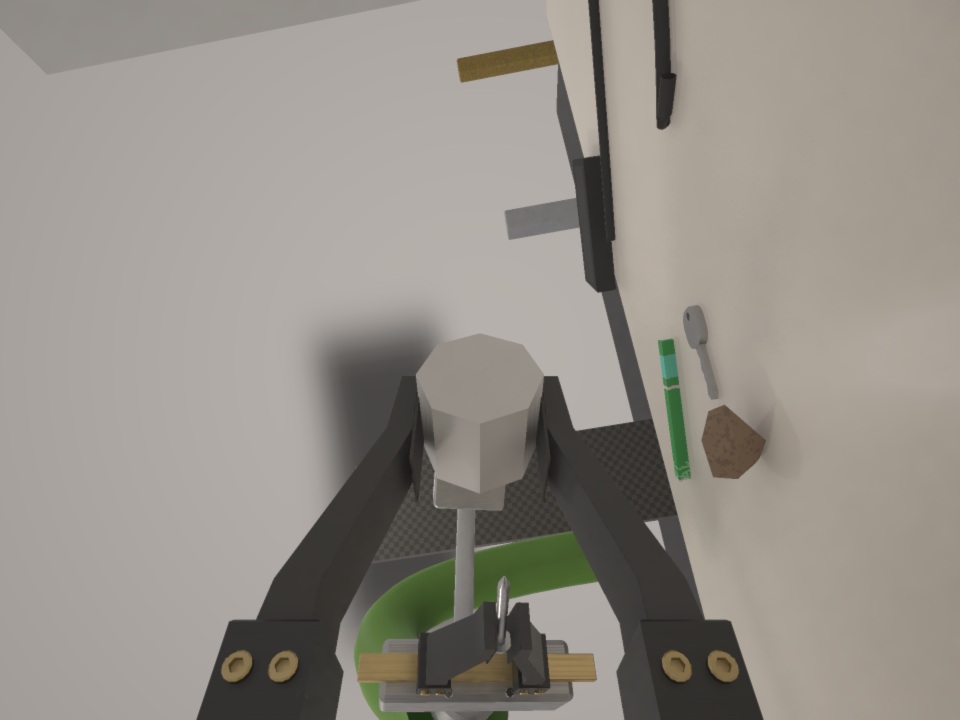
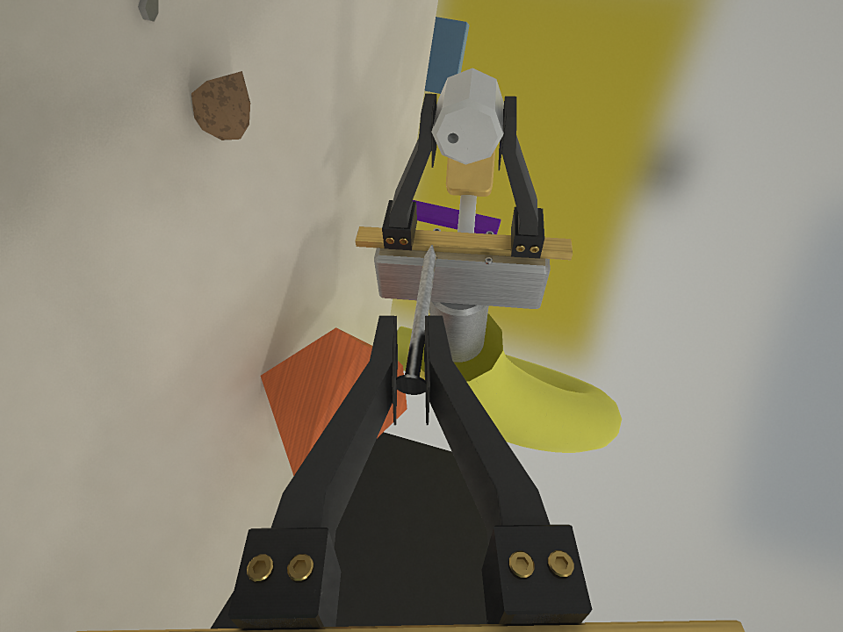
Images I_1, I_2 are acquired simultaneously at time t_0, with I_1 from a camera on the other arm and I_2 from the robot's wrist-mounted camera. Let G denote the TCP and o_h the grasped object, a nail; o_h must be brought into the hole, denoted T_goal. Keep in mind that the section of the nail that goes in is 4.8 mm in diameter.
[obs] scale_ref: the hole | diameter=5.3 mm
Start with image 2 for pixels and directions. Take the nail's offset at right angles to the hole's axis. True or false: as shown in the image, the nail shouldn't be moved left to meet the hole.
True
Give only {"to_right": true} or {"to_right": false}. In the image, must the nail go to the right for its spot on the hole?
{"to_right": true}
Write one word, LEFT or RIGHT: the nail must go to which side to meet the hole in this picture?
RIGHT
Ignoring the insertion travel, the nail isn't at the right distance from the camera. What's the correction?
Bring it closer to the camera.
